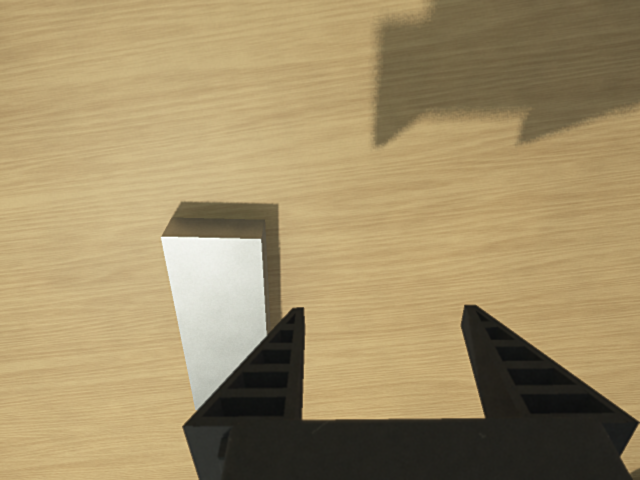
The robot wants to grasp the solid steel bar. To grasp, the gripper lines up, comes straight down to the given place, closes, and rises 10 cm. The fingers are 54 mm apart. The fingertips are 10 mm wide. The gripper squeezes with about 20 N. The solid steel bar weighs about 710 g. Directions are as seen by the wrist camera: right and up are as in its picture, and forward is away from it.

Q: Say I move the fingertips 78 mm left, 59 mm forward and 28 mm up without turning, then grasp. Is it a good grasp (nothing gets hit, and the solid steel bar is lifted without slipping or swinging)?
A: No.
